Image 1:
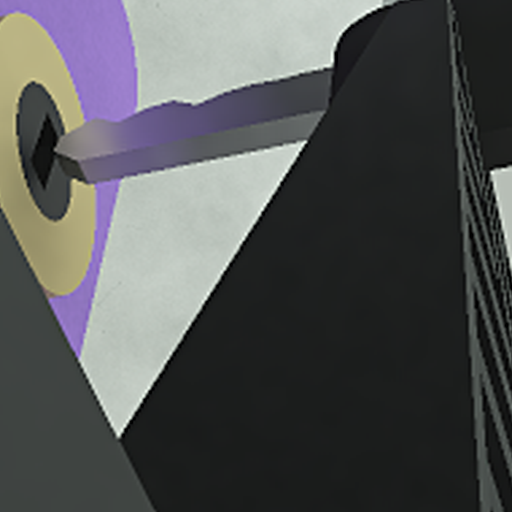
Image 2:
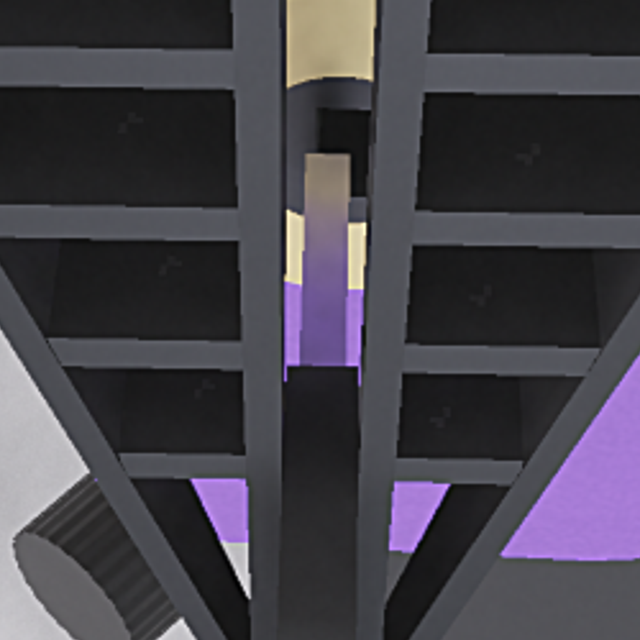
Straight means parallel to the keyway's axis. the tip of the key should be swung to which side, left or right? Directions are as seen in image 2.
right
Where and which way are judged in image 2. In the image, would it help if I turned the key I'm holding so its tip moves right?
Yes
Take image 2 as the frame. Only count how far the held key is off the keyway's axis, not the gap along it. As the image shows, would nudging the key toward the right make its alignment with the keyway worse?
No
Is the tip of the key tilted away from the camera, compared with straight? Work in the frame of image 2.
Yes
